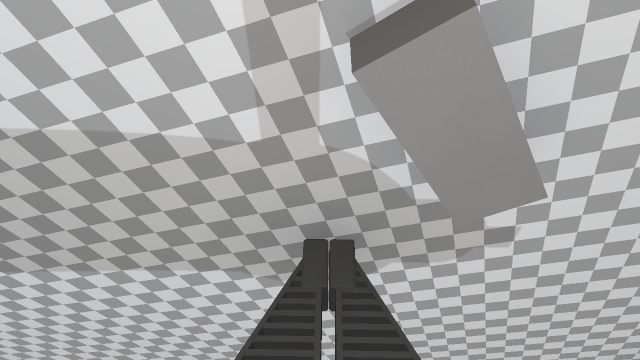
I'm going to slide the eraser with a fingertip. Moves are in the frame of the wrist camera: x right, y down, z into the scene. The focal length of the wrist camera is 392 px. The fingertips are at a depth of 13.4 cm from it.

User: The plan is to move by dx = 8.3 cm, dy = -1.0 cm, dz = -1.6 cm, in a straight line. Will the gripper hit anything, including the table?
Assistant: No
